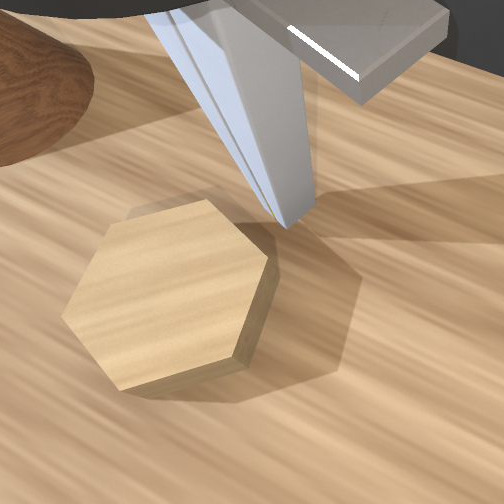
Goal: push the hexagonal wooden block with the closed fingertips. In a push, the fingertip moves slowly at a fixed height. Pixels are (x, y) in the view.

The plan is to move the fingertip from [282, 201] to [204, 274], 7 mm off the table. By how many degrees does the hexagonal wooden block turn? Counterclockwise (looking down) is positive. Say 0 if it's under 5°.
0
